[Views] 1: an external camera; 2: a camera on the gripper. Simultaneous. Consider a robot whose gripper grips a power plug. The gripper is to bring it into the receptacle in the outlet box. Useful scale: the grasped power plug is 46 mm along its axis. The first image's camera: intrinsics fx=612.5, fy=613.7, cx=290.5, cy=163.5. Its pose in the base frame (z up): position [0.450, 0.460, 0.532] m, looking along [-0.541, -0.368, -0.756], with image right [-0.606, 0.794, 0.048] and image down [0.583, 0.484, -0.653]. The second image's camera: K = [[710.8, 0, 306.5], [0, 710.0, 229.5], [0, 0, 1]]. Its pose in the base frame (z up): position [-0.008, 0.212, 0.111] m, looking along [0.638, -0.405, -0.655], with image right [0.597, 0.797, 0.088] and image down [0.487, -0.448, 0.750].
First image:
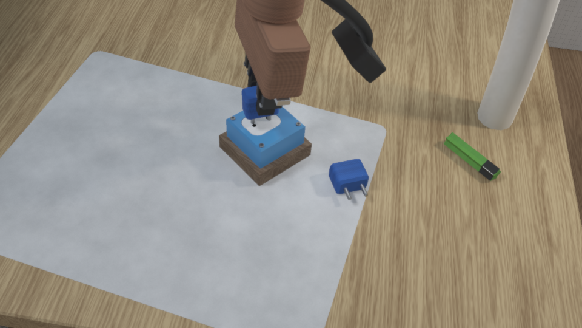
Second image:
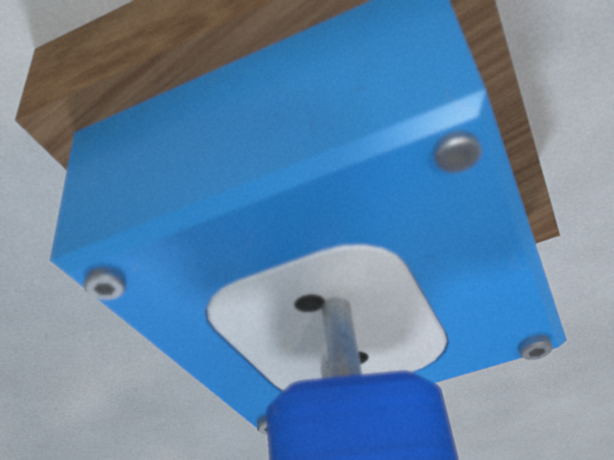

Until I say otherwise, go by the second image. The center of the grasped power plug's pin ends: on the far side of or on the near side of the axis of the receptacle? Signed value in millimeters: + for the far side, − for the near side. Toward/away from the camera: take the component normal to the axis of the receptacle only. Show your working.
The second image: tip at [333, 336], receptacle at [333, 332]
The first image: tip at [261, 121], receptacle at [261, 121]
Let g be the gap along the axis, d the offset away from the second image's camera, and s the offset to the right in the second image
s ≈ 0.0 mm
In the second image it looks 0.5 mm out along the axis: 0.84 g + 0.54 d = 0.5
In the first image it looks -0.1 mm across the axis (right is positive): -0.94 d + 0.35 s = -0.1
Solving: g = 0.5 mm, d = 0.1 mm
So: 0.1

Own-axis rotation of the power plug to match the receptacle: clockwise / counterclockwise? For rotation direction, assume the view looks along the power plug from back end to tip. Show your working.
Across its tip, its midline runs from [321, 337] to [346, 334]
Matched to the receptacle, that would run from [322, 339] to [345, 332]
So it's rolled about 24° clockwise
So: Counterclockwise

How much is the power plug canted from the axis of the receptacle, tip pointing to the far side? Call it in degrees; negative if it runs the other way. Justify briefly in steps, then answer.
If it were straight, the power plug would be seen about 58° from end-on
It's seen about 60° from end-on
Its back end leans 60 - 58 = 2° to the far side, so its tip points to the near side
So: -2
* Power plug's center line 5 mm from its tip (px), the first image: [260, 118]
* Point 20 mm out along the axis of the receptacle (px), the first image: [261, 108]
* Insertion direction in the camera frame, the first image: [-0.05, 0.65, 0.76]
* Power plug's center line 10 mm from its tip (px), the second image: [342, 392]
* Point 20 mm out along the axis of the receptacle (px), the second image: [349, 450]
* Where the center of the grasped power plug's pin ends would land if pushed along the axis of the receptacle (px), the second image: [333, 333]
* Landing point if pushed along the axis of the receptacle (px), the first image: [261, 121]
